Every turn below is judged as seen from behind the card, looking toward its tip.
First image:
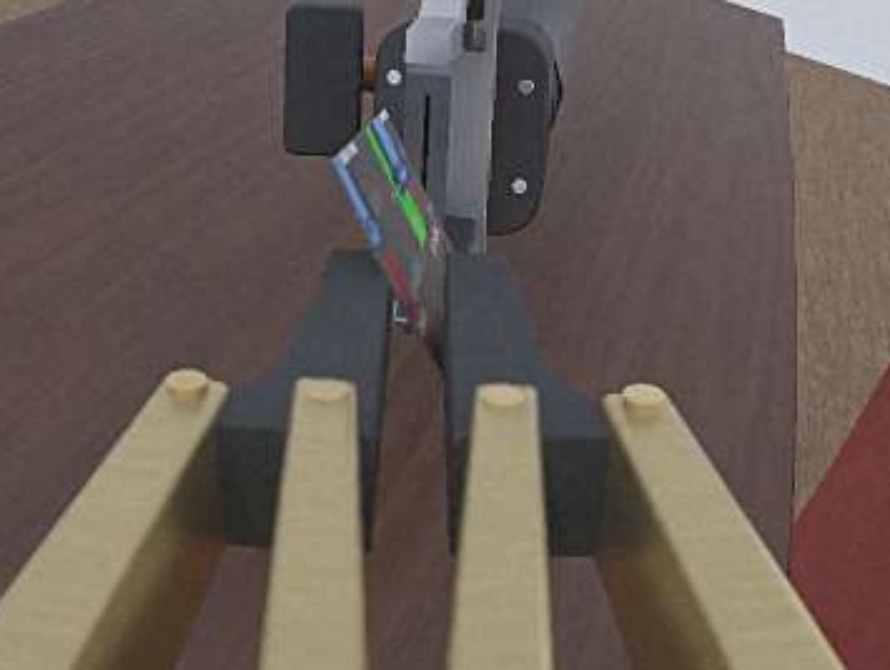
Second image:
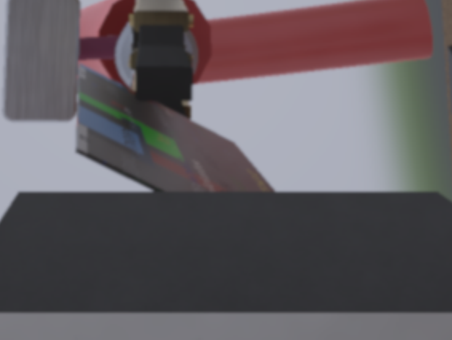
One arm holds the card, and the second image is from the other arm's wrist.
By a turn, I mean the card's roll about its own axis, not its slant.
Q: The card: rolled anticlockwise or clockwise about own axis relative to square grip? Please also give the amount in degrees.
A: 27° anticlockwise
